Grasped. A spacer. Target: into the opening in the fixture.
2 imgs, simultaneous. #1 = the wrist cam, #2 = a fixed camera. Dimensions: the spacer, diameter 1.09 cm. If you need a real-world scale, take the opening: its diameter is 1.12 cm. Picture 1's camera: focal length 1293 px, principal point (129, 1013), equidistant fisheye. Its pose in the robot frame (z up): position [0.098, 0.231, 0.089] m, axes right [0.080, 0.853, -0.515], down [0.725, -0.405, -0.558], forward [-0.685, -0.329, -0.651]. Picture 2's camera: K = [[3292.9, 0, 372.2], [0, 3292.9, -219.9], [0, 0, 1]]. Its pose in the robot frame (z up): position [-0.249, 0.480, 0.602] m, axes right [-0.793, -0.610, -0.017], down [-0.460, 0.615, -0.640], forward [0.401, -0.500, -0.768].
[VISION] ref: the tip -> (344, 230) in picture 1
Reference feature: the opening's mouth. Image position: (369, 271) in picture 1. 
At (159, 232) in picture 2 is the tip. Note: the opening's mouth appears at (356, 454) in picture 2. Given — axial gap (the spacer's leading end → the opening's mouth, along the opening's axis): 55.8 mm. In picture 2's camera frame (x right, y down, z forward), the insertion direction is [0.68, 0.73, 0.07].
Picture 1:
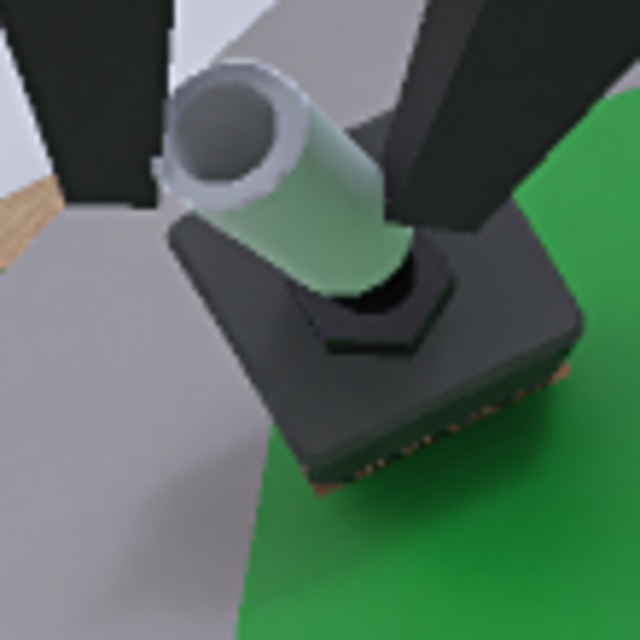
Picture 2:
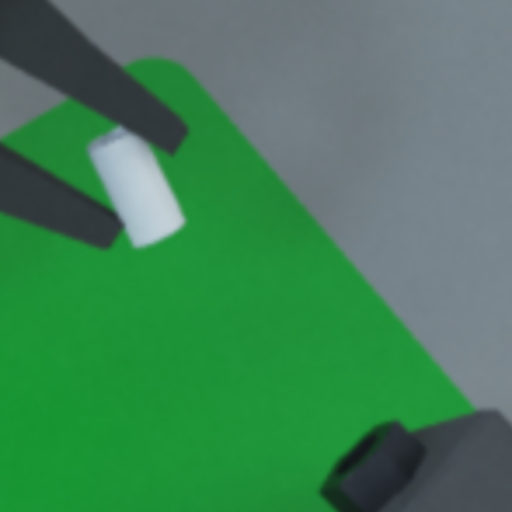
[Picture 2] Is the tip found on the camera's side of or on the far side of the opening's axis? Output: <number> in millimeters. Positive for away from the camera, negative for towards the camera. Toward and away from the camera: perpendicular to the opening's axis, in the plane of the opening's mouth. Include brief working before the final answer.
Picture 2: tip at (159, 232), opening at (356, 454)
Picture 1: tip at (344, 230), opening at (369, 271)
Let g be the gap along the axis, d the offset away from picture 2's camera, and s the offset to the right in picture 2
s ≈ 1.7 mm
In picture 2 it looks 56.8 mm out along the axis: 0.98 g + 0.21 d = 56.8
In picture 1 it looks 3.5 mm out along the axis: 0.25 g - 0.97 d - 0.02 s = 3.5
Solving: g = 55.7 mm, d = 10.7 mm
Final answer: 10.7

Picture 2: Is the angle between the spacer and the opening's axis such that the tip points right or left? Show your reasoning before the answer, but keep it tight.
Tip at (159, 232)
20 mm back along its center line: (114, 141)
If it were straight, that would be at (88, 158)
The difference has a component of 30.9 px right
At about 5.24 px/mm, that's 30.9 / 5.24 = 5.9 mm
Its tail end leans asin(5.9 / 20) = 17° that way, so its tip points left
Final answer: left

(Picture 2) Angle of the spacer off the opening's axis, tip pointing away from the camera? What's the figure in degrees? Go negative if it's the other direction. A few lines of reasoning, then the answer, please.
If it were straight, the spacer would be seen about 83° from end-on
It's seen about 78° from end-on
Its tail end leans 83 - 78 = 5° towards the camera, so its tip points away from the camera
Final answer: 5

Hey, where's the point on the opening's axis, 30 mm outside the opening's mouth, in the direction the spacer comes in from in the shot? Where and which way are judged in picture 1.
(359, 198)

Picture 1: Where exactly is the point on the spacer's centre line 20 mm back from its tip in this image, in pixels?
(231, 138)

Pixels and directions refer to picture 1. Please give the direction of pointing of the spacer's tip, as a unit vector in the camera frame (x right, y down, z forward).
[0.49, -0.23, 0.84]

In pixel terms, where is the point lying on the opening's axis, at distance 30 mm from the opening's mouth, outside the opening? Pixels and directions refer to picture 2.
(250, 342)

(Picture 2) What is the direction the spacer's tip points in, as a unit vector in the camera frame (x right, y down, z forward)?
[0.42, 0.90, 0.11]

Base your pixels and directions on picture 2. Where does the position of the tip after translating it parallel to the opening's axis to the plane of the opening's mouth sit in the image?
(355, 439)

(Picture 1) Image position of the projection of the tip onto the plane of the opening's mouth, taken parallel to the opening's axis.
(367, 356)
